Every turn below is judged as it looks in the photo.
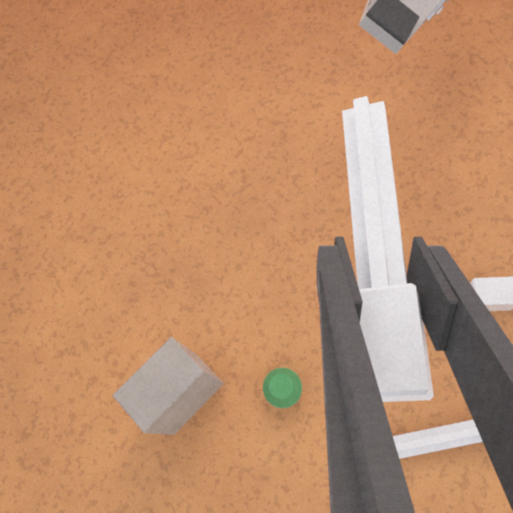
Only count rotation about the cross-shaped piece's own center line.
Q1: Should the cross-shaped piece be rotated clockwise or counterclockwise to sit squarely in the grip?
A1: clockwise
